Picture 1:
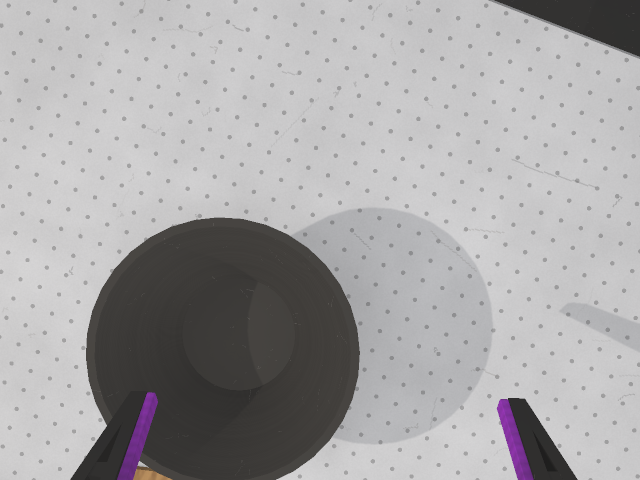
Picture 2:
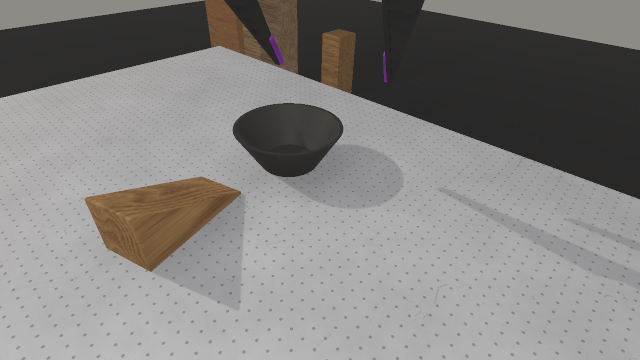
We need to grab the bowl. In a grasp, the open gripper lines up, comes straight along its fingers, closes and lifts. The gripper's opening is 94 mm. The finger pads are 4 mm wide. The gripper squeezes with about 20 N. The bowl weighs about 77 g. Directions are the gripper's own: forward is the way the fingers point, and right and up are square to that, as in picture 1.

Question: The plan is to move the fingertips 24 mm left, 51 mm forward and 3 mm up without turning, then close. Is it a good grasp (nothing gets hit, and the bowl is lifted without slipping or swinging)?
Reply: No.

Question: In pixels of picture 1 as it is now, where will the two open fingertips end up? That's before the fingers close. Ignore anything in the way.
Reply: (127, 268) and (394, 271)

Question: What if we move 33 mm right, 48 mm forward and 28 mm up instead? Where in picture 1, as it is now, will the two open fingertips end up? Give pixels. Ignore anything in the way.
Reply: (283, 217) and (579, 221)

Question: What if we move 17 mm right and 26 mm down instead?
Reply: (227, 449) and (534, 456)

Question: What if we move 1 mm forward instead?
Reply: (157, 394) and (497, 400)

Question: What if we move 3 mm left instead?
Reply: (145, 396) and (485, 402)

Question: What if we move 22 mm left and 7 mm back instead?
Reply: (70, 416) and (422, 423)

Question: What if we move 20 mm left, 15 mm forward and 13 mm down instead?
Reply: (113, 380) and (411, 386)

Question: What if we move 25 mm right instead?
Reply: (245, 398) and (587, 404)

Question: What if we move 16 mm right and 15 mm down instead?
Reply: (219, 429) and (540, 435)
